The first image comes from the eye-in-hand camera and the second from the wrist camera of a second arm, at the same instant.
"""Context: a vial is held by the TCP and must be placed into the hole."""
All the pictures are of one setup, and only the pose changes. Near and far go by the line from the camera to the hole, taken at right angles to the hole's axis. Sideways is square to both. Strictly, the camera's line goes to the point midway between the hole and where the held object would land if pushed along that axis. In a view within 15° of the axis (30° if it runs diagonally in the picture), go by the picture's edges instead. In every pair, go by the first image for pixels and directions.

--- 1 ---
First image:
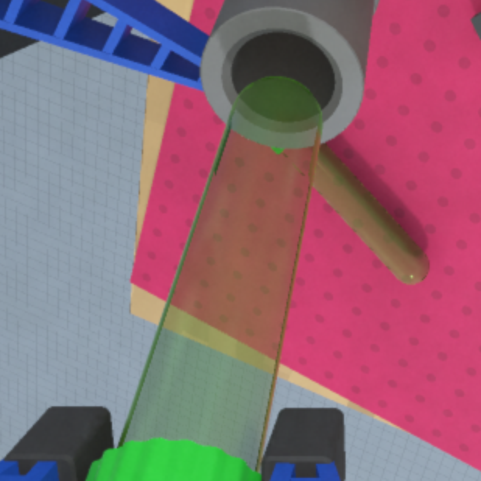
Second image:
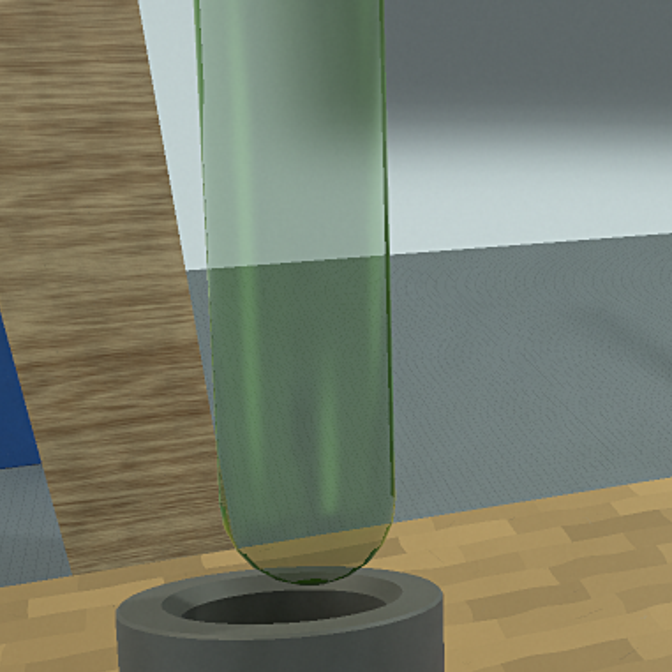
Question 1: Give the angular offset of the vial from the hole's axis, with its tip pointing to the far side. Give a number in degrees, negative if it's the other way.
0
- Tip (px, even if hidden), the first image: (283, 98)
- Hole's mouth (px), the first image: (282, 83)
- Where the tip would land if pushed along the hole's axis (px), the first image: (283, 95)

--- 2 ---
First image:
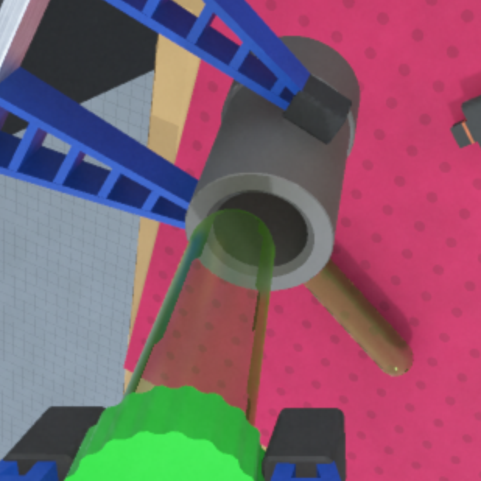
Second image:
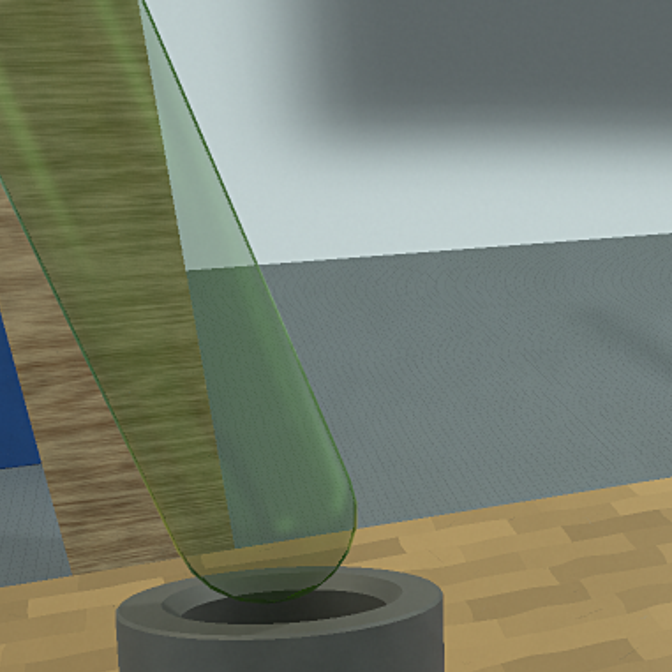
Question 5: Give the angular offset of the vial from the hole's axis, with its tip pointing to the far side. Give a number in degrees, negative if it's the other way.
+21
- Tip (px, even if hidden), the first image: (235, 238)
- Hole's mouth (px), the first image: (259, 235)
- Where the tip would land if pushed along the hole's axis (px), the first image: (236, 235)

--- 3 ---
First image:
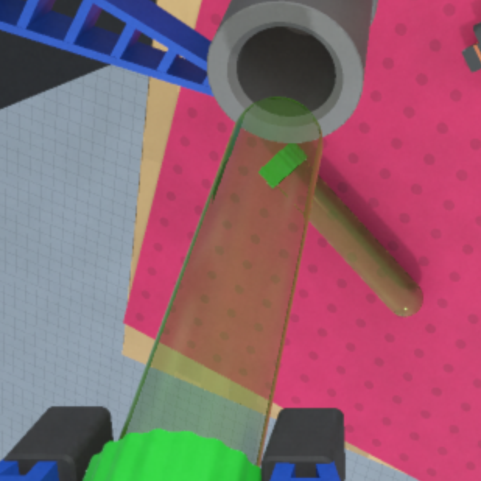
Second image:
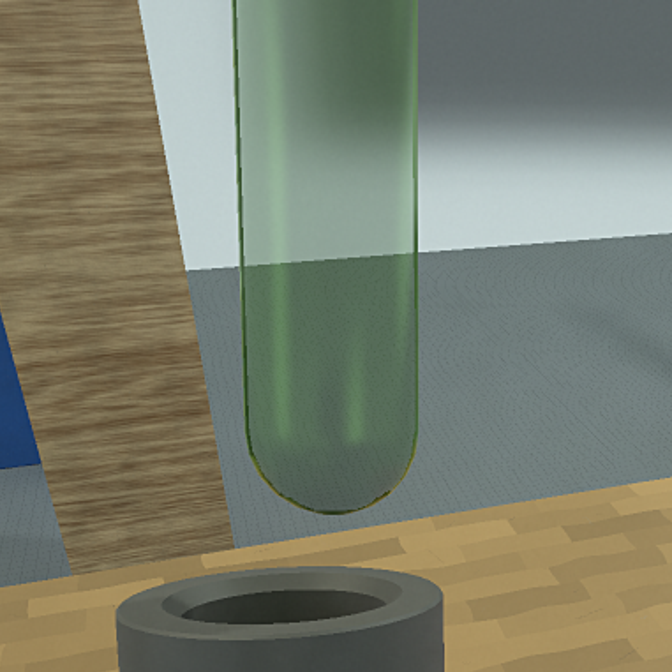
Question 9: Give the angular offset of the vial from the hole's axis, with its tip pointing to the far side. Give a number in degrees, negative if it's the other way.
-1
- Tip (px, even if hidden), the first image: (283, 120)
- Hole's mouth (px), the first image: (285, 76)
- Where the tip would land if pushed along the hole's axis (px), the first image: (288, 100)

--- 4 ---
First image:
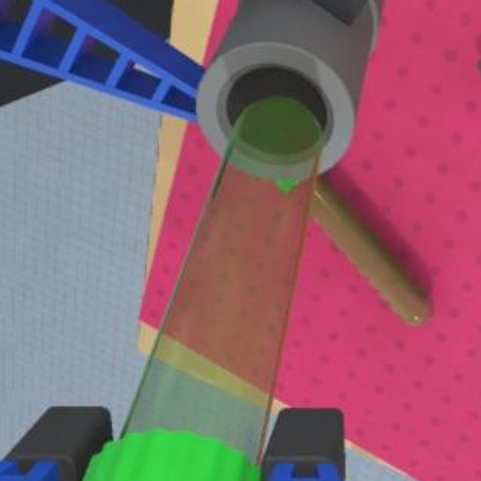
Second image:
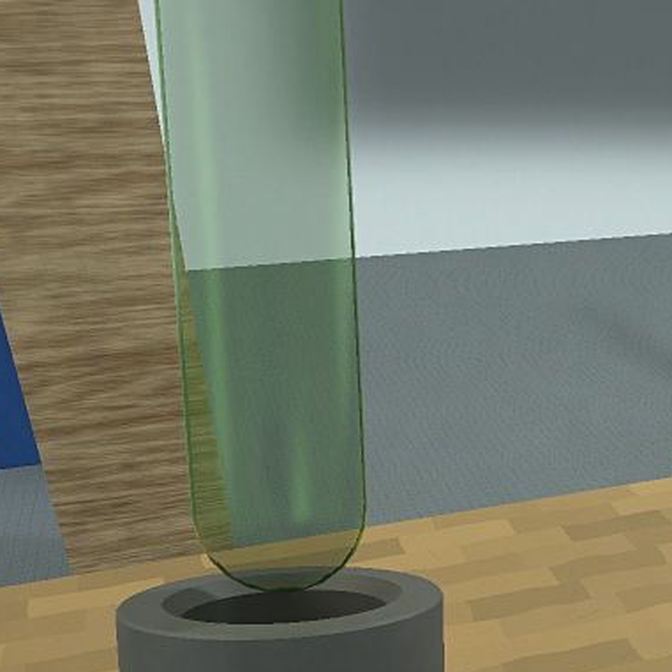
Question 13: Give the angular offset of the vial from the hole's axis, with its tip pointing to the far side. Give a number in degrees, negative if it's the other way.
+1
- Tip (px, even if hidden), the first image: (283, 120)
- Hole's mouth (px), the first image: (275, 116)
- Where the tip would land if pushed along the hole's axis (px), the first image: (284, 119)
